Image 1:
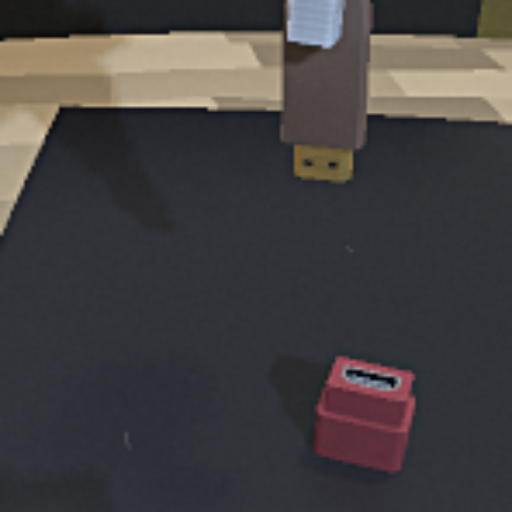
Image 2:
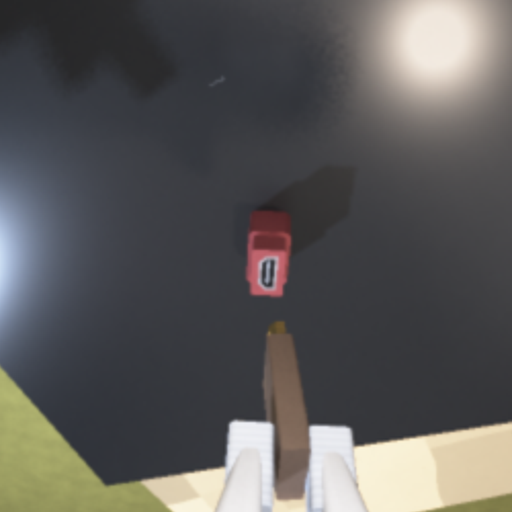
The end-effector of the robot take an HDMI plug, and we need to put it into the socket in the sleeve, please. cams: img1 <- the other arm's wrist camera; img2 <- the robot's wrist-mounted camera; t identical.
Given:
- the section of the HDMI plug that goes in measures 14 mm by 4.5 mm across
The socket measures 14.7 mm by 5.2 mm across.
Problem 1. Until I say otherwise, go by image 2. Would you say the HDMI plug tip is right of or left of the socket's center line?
Right
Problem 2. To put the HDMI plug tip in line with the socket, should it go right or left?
Left
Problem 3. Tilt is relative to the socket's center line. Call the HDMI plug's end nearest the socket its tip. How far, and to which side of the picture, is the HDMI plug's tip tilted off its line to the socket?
5° to the left
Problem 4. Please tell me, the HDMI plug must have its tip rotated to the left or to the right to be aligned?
To the right.
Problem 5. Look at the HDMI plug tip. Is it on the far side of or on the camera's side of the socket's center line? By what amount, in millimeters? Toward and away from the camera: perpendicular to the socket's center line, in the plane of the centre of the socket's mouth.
Camera's side, 20 mm
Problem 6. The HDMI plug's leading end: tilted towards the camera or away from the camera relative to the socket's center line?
Away
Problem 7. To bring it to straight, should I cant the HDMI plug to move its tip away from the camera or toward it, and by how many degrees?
Tip toward the camera, 5°
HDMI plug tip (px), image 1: (322, 177)
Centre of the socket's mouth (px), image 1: (370, 379)
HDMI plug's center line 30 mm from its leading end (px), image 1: (325, 58)
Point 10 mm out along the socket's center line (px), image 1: (375, 351)
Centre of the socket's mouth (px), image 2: (267, 273)
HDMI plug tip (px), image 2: (274, 339)
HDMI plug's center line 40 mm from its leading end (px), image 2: (289, 448)
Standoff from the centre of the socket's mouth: 58 mm
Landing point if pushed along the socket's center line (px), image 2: (276, 232)
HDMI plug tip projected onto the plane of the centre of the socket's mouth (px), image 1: (305, 359)
